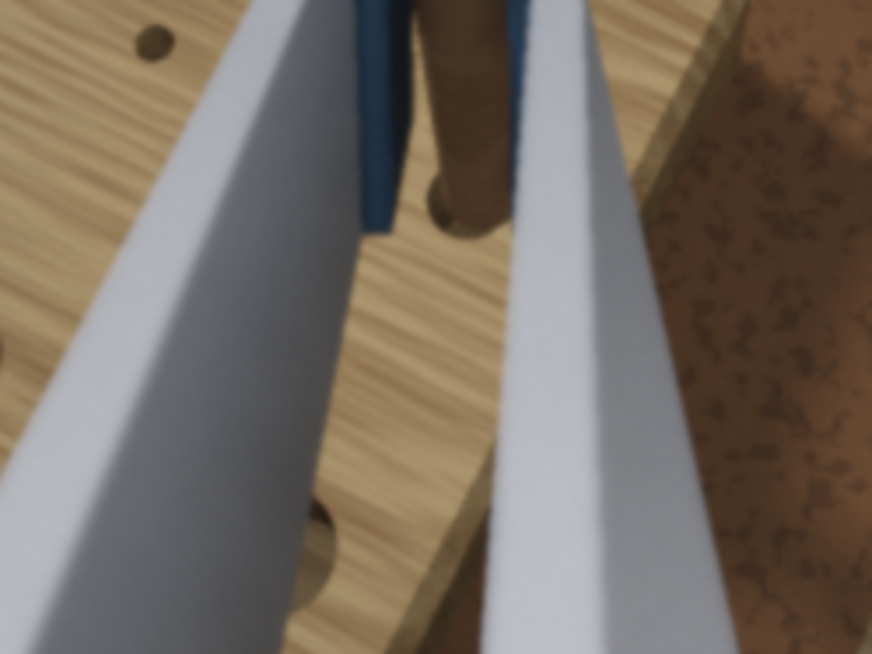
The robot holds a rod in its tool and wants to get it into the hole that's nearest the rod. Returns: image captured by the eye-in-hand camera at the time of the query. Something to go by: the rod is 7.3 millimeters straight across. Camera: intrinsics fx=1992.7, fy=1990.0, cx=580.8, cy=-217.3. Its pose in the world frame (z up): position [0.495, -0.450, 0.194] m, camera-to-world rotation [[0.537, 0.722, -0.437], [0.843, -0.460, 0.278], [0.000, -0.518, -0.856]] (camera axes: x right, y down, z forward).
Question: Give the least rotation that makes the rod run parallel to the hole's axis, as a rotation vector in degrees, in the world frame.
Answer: [0, 0, 0]
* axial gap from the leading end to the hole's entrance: 7.4 mm
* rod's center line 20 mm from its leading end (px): (475, 101)
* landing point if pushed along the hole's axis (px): (487, 217)
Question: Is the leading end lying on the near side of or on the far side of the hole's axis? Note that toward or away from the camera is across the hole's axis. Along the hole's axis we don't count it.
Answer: near side
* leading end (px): (484, 189)
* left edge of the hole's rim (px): (426, 205)
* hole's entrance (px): (468, 199)
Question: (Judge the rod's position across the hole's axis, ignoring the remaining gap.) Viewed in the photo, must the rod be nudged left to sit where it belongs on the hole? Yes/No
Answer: Yes
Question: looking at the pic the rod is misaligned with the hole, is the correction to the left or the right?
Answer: to the left
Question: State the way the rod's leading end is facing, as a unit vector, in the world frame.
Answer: [0.00, -0.01, -1.00]
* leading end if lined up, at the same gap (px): (464, 170)
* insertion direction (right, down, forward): [0.00, 0.52, 0.86]
